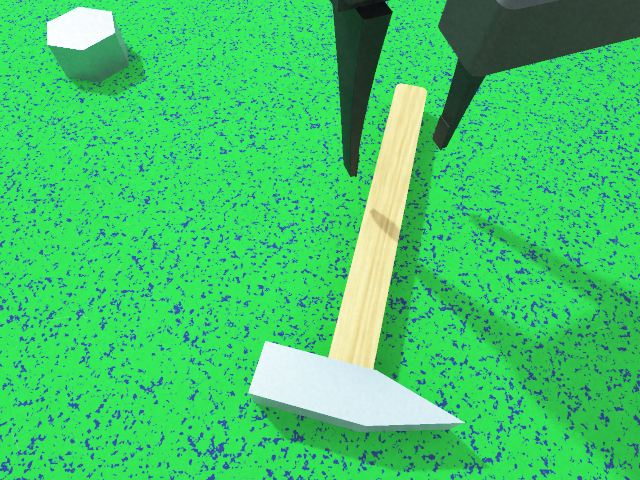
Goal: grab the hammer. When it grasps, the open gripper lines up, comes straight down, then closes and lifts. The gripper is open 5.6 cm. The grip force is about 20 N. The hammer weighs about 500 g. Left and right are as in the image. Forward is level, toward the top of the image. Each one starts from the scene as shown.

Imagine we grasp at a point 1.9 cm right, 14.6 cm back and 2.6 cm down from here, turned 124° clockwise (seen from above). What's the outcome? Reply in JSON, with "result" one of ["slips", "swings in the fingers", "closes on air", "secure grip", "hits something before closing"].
{"result": "swings in the fingers"}

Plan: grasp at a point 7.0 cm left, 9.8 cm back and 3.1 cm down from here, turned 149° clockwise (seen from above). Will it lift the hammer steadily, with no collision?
No.
